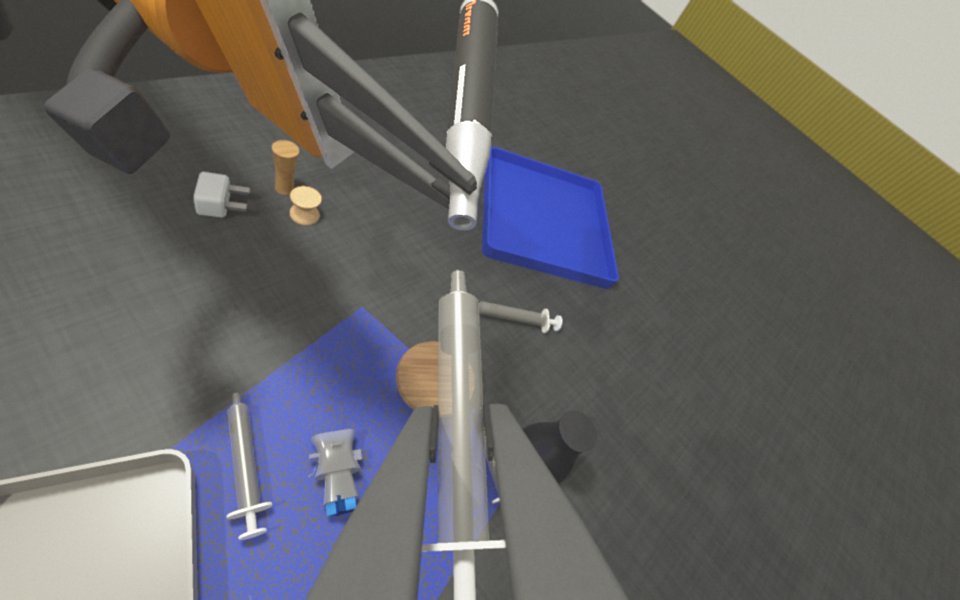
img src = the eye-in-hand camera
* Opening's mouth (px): [462, 222]
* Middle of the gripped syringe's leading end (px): [458, 273]
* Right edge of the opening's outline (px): [471, 223]
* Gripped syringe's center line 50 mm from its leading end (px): [461, 413]
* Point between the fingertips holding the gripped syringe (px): [460, 410]
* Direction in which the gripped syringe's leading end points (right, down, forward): [-0.04, -0.88, 0.48]
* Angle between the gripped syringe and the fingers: 45°
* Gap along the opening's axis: 28.5 mm
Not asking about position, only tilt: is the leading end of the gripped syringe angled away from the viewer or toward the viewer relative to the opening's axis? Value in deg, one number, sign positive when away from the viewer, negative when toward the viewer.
+4
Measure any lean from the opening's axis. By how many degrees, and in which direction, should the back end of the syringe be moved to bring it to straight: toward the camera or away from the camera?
4°, away from the camera
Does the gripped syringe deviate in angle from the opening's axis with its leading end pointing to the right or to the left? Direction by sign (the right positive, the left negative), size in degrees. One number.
-5
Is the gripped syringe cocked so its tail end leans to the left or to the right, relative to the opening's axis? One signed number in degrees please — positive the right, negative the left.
+5
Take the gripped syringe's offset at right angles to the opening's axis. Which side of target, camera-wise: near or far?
Near.
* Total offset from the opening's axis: 9.7 mm
